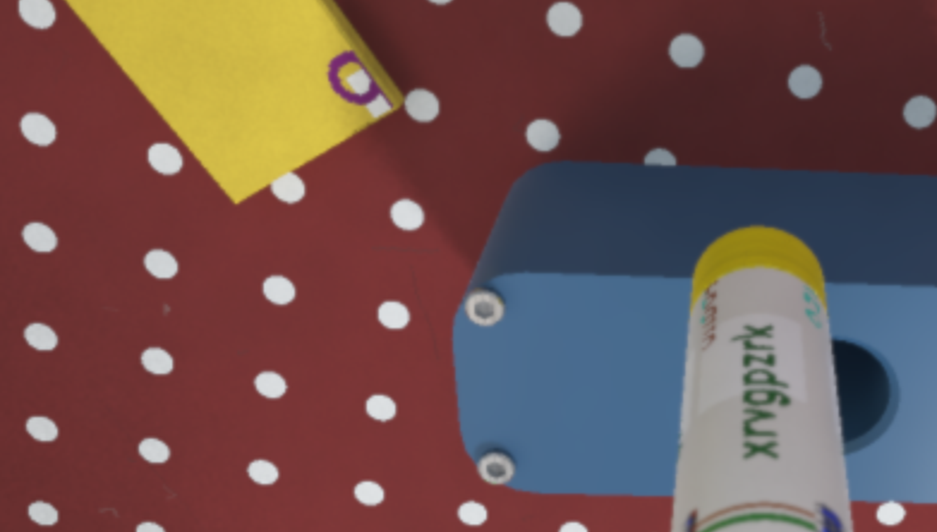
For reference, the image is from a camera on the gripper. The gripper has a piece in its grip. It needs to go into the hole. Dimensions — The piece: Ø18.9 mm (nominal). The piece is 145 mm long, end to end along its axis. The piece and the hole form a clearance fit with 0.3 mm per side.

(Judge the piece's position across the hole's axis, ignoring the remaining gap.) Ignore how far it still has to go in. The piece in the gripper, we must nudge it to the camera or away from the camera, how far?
Away from the camera, 23.5 mm.

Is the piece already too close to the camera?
Yes
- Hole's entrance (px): [829, 397]
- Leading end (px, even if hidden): [758, 284]
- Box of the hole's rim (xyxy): [768, 343, 890, 449]
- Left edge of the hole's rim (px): [767, 402]
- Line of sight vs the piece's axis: 26 degrees
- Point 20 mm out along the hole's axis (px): [836, 468]

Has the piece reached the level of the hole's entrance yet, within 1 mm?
No
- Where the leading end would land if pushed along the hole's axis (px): [758, 266]
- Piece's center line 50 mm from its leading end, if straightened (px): [761, 479]
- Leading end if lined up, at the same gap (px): [831, 418]
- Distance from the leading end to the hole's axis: 25.4 mm
